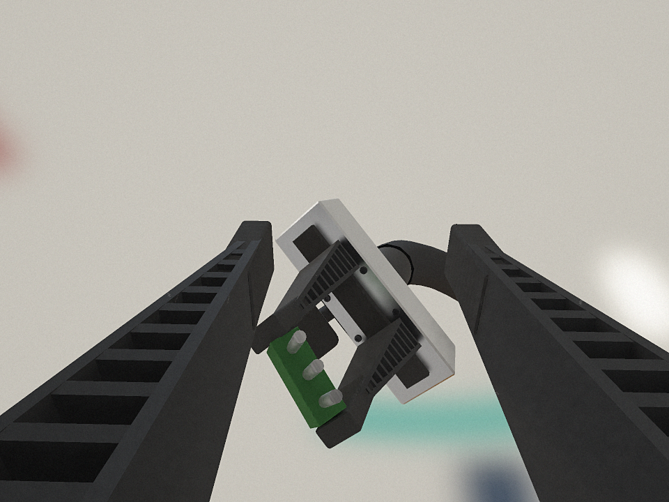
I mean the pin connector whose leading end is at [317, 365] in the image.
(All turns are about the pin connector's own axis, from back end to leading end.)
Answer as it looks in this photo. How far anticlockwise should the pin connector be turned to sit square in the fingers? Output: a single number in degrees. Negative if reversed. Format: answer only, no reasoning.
9
